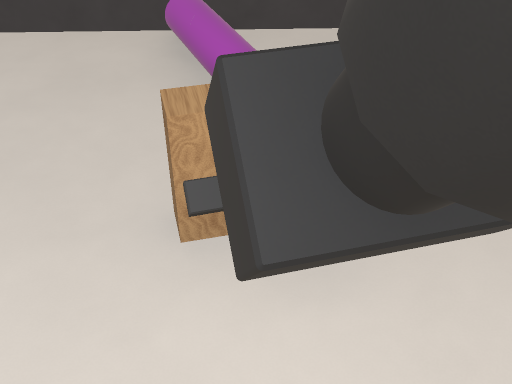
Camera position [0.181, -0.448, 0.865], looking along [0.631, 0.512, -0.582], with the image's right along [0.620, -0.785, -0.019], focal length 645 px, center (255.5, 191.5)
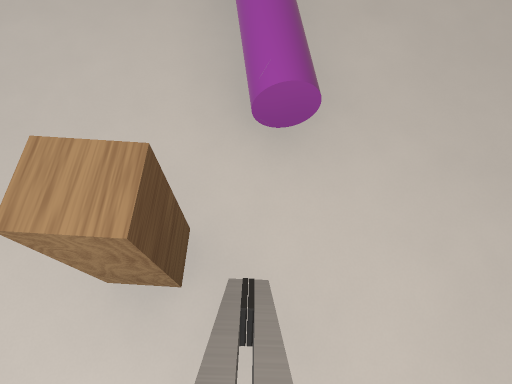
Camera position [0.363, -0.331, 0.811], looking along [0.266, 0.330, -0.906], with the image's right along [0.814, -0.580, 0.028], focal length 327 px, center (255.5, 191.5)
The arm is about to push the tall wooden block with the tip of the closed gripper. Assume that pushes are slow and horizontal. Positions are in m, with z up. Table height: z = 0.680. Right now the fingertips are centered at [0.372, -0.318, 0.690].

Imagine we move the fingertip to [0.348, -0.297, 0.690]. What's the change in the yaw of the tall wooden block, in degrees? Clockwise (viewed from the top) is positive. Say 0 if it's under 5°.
25

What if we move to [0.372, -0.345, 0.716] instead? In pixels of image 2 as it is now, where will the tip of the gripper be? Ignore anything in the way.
[309, 371]
